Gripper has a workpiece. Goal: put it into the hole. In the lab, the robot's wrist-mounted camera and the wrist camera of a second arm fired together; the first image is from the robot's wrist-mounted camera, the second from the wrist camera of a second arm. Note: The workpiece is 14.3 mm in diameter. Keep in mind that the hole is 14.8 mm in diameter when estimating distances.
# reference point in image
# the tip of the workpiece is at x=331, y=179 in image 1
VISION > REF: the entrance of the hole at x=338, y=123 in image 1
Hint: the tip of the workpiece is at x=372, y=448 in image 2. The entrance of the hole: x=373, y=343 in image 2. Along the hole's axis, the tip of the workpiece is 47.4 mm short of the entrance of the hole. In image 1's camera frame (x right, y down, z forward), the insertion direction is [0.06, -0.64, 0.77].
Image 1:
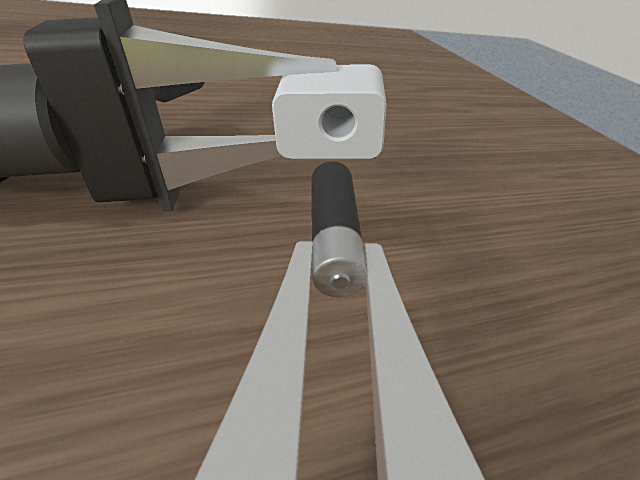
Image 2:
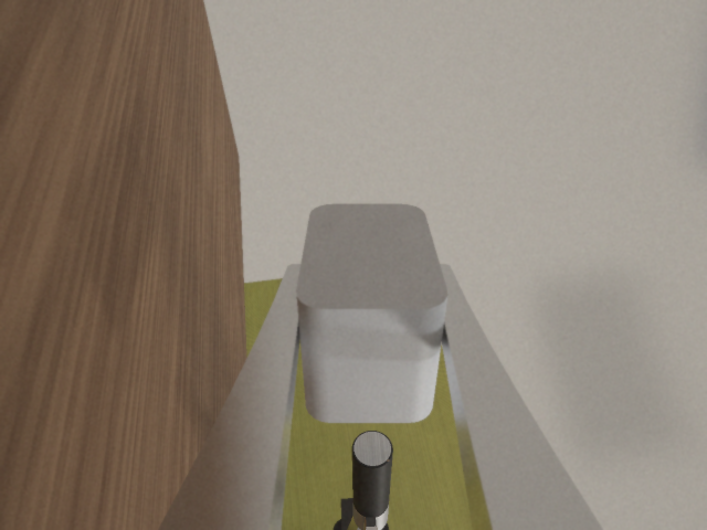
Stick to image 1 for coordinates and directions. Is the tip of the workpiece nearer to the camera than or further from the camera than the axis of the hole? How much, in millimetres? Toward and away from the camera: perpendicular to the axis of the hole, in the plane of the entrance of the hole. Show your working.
Image 1: tip at x=331, y=179, hole at x=338, y=123
Image 2: tip at x=372, y=448, hole at x=373, y=343
Let g be the gap along the axis, d the offset away from image 1's camera, and s the offset to the right in image 1
s ≈ -0.9 mm
In image 1 it looks 18.9 mm out along the axis: 0.41 g + 0.91 d + 0.01 s = 18.9
In image 2 it looks 35.6 mm out along the axis: 0.74 g + 0.09 d - 0.67 s = 35.6
Solving: g = 47.4 mm, d = -0.6 mm
Answer: Nearer, 0.6 mm
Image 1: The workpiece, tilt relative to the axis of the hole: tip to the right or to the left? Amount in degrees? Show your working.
Tip at x=331, y=179
50 mm back along its center line: x=340, y=279
If it were straight, that would be at x=323, y=280
The difference has a component of 16.6 px to the right
At about 3.87 px/mm, that's 16.6 / 3.87 = 4.3 mm
Its tail end leans asin(4.3 / 50) = 5° that way, so its tip points to the left
Answer: Left, 5 deg
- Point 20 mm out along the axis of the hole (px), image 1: x=336, y=144
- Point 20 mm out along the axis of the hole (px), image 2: x=372, y=391
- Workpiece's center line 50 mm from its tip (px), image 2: x=370, y=514
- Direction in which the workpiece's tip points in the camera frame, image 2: [-0.01, -0.79, -0.61]
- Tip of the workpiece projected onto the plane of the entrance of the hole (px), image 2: x=376, y=345
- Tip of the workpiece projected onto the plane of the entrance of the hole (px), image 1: x=336, y=121
